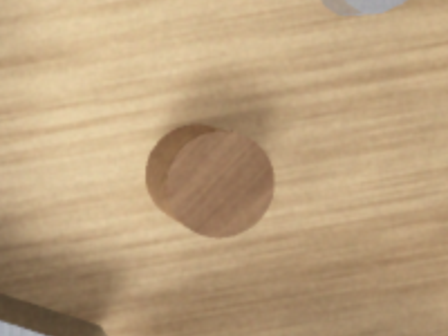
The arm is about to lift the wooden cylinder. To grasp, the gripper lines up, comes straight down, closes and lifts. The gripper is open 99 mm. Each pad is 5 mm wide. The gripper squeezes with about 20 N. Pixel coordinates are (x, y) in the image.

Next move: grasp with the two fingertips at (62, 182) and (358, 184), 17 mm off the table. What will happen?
It's held firmly, and lifts cleanly.
